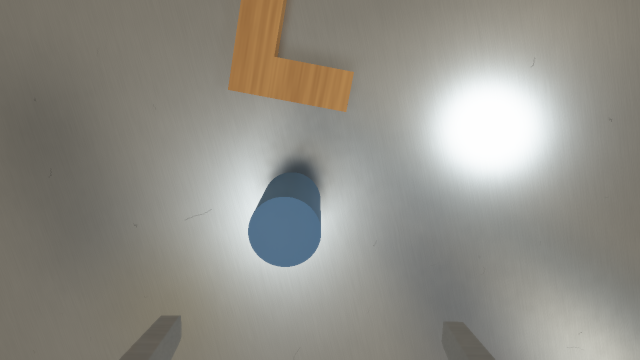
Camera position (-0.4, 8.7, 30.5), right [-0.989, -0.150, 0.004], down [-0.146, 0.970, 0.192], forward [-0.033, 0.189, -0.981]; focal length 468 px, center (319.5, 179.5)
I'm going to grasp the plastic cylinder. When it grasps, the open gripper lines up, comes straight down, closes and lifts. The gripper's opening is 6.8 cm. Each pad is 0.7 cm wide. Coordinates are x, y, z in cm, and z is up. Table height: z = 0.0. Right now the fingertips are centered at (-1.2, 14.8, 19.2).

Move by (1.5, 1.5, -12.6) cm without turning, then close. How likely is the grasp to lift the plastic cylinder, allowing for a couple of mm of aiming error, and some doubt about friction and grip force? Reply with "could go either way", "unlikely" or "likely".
likely

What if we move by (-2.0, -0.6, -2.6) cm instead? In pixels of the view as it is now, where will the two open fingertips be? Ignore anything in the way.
(269, 276) and (486, 281)

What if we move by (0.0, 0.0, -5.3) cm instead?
(222, 254) and (405, 258)

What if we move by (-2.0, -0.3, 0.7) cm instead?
(254, 338) and (530, 343)

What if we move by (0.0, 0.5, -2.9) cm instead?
(205, 294) and (416, 298)

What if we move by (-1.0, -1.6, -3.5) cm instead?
(248, 231) and (455, 235)

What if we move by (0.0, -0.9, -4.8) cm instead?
(222, 235) and (412, 240)

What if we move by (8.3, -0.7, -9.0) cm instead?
(53, 183) and (207, 187)
